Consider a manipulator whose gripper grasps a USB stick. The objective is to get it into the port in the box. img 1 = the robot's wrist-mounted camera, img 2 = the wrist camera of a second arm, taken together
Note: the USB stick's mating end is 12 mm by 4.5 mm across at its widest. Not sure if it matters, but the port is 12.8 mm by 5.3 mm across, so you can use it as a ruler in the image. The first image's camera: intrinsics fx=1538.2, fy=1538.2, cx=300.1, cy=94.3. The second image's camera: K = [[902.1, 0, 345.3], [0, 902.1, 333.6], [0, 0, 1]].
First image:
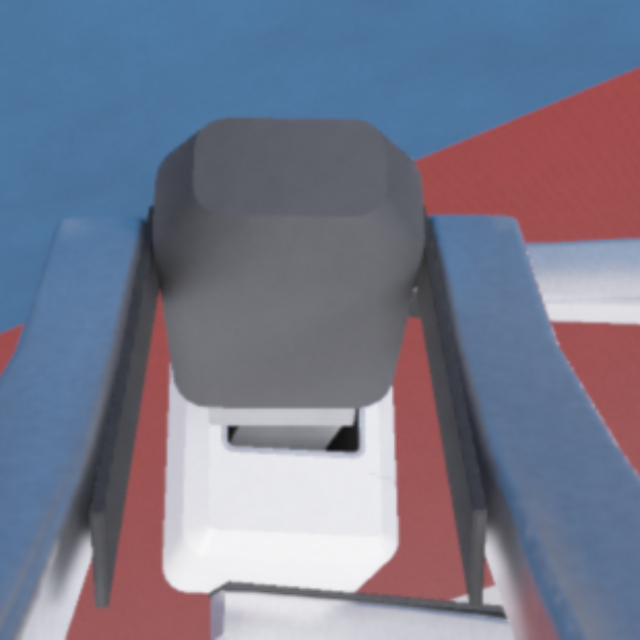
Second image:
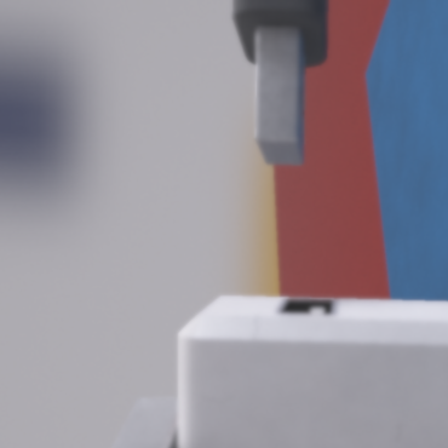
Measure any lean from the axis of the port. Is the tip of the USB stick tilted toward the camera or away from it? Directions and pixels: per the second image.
toward

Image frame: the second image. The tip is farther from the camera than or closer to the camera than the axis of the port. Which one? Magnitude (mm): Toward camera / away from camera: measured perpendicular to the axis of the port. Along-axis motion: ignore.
4.6 mm farther

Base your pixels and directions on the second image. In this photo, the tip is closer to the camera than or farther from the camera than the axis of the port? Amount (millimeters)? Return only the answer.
4.6 mm farther
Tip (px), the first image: (281, 400)
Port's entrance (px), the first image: (293, 422)
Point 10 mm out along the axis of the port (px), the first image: (316, 387)
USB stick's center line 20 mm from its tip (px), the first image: (284, 312)
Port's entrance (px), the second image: (308, 306)
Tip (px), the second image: (280, 153)
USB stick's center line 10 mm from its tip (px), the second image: (282, 62)
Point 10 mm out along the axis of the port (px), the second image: (310, 212)
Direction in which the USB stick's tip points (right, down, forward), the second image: [-0.02, 1.00, -0.03]
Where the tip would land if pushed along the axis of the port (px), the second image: (278, 301)
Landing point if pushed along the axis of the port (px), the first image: (247, 456)

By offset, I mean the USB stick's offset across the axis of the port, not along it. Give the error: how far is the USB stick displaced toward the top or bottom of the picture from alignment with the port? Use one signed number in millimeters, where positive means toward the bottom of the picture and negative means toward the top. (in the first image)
+3.5 mm

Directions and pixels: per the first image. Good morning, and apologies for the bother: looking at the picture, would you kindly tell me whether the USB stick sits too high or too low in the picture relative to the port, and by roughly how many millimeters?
Too low, by 3.5 mm
